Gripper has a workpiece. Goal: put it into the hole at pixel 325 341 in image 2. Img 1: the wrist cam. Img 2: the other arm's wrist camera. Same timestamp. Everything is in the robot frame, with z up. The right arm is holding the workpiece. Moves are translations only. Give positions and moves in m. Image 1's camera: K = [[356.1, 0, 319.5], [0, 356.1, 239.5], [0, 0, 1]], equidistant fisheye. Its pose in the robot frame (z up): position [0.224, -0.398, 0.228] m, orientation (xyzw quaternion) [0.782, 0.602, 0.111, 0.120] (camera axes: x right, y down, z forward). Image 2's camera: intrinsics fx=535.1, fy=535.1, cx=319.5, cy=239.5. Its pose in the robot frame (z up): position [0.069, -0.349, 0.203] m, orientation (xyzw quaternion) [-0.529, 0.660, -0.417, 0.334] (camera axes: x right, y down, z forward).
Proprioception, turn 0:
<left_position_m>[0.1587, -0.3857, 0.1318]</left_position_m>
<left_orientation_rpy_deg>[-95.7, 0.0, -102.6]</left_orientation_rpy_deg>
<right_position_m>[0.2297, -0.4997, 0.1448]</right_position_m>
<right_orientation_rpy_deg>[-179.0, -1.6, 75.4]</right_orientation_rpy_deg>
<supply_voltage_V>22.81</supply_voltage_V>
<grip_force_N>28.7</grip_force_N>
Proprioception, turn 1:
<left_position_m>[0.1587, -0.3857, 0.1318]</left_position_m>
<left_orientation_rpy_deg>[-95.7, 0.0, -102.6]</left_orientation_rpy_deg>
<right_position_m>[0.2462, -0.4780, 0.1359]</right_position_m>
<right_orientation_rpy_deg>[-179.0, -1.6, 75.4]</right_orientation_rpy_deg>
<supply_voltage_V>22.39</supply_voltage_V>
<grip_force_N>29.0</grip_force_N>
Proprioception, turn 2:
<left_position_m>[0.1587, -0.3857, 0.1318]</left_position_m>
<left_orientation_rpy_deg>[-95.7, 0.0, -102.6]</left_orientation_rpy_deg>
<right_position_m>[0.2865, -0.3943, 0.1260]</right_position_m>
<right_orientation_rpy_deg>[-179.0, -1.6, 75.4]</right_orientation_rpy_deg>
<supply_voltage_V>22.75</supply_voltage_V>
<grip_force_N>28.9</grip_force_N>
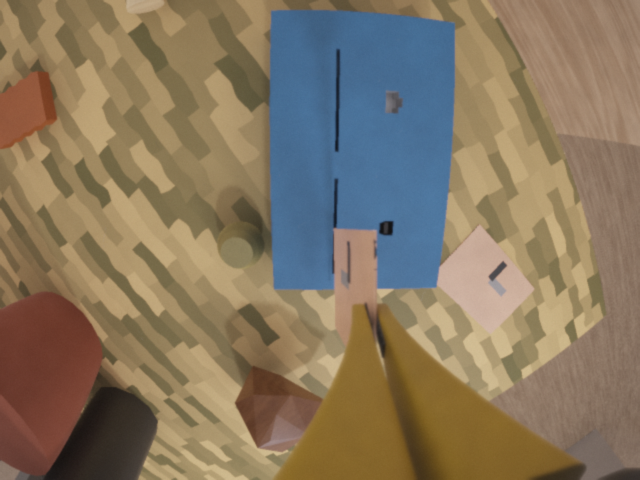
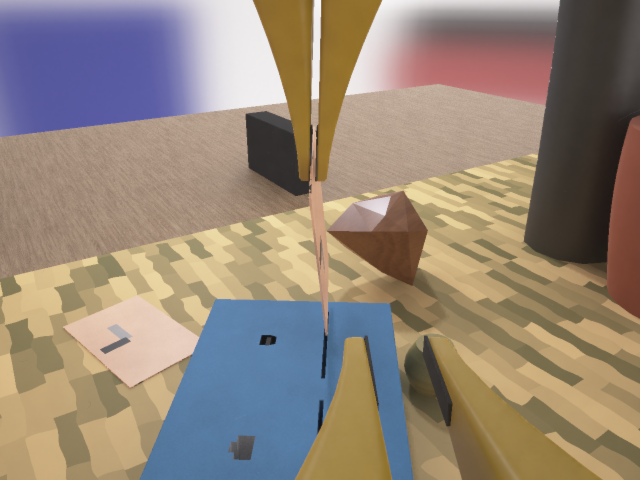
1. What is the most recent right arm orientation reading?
[-179.0, -1.6, 75.4]

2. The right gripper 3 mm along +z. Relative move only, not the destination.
[0.0000, 0.0000, 0.0030]

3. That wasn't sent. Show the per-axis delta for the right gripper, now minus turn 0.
[0.0568, 0.1054, -0.0188]
